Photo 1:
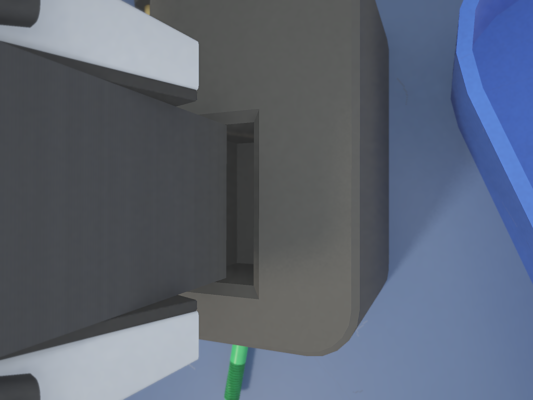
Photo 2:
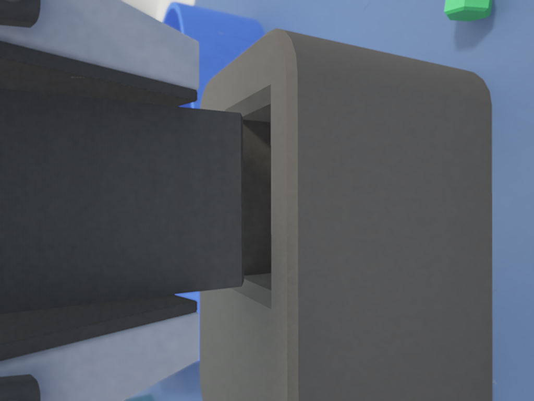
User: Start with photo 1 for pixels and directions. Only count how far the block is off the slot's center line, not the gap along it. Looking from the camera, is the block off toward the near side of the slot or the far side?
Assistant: Far side
